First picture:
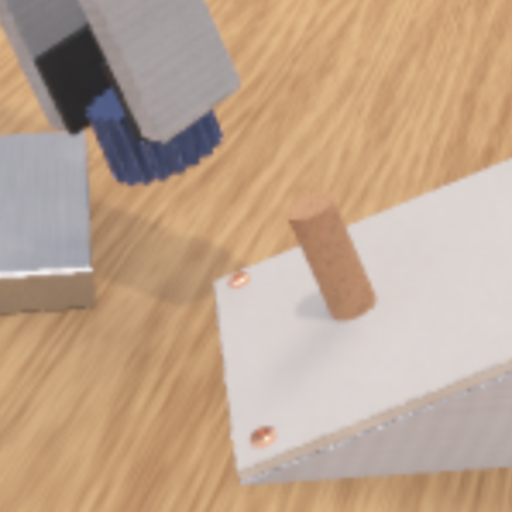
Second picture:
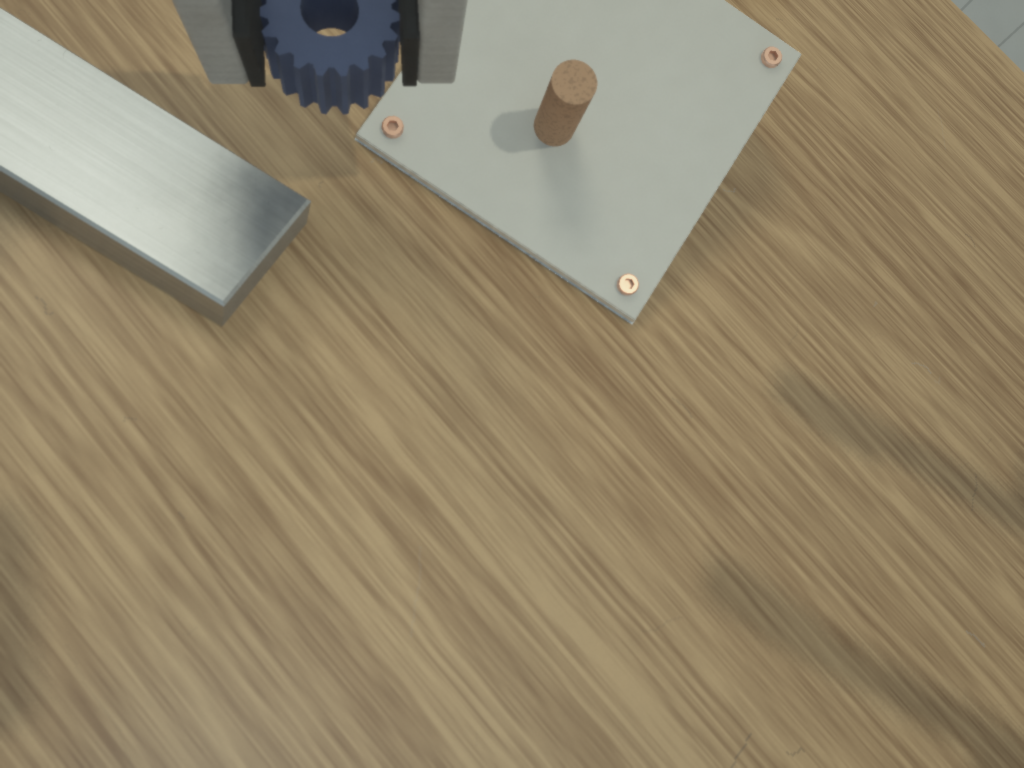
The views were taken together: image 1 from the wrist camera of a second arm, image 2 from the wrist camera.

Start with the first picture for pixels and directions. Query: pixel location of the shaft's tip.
[309, 206]
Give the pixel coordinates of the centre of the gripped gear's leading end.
[168, 155]
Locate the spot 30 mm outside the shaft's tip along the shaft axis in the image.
[244, 59]
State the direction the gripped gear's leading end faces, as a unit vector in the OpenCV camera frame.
[0.34, 0.87, 0.35]
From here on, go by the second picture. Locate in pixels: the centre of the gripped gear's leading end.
[332, 53]
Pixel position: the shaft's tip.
[574, 81]
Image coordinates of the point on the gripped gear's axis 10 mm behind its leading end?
[330, 23]
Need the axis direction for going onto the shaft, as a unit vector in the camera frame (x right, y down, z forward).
[-0.13, 0.10, 0.99]
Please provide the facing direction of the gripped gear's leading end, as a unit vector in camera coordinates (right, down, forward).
[-0.16, 0.13, 0.98]
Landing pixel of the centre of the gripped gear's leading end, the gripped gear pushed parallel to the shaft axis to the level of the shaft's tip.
[334, 65]
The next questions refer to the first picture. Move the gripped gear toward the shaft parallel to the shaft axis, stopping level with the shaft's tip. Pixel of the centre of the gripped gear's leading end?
[178, 176]
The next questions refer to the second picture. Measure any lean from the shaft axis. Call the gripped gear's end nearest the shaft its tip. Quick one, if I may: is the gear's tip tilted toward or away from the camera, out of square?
Toward
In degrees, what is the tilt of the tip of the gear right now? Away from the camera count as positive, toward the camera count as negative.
-1.8°
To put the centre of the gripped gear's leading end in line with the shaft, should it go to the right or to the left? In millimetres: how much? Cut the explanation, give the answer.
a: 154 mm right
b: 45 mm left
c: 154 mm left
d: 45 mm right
d
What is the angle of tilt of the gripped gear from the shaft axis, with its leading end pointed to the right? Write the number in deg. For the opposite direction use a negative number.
-1.5
